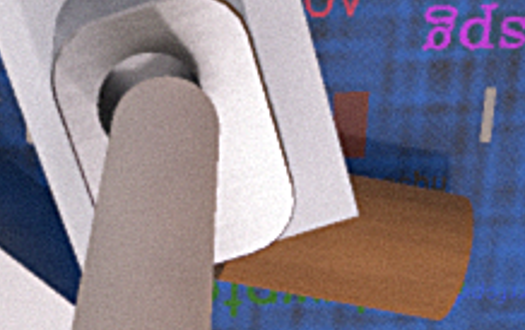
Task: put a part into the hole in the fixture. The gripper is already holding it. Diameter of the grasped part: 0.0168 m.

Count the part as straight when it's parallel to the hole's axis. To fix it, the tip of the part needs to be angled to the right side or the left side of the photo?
It needs to be angled to the left side.
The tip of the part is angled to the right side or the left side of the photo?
It is angled to the right side.
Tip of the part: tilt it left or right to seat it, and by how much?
Left by 4.4°
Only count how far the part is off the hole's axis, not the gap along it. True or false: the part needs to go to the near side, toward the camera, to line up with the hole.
True
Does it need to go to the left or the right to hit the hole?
left
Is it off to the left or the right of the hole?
right
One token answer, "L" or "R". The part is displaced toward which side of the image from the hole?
R
